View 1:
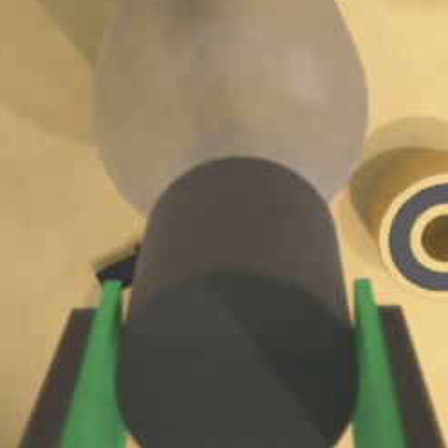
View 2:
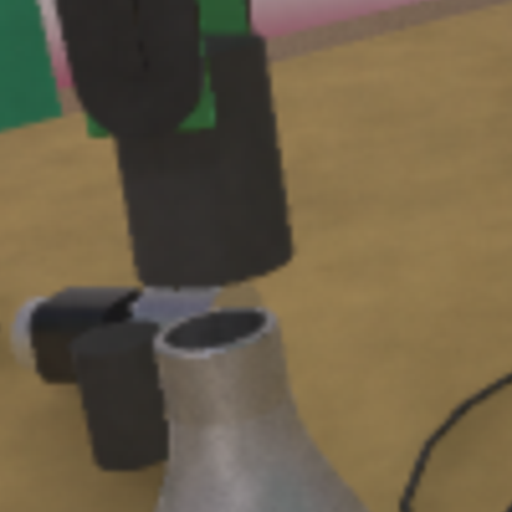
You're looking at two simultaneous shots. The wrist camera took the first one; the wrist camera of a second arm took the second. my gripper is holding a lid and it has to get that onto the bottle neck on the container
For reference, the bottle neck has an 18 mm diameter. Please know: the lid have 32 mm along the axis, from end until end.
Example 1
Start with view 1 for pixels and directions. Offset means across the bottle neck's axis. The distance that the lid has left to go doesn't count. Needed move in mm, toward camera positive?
-2 mm

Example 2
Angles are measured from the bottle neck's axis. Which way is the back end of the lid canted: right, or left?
It's canted left.

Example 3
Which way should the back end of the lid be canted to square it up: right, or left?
It should be canted right.

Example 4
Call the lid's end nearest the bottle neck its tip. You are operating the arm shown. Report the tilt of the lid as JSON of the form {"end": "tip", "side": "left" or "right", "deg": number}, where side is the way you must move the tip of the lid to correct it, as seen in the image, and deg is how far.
{"end": "tip", "side": "left", "deg": 2.3}
